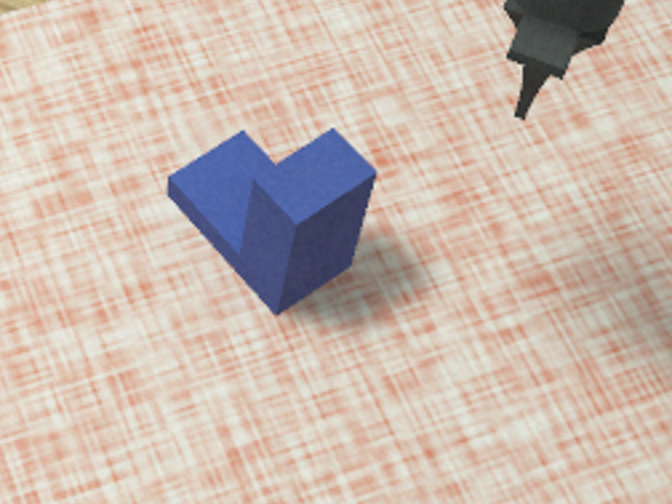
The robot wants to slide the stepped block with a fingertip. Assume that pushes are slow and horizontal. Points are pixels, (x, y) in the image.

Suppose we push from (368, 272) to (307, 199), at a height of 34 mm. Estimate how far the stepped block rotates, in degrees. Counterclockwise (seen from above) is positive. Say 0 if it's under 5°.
32
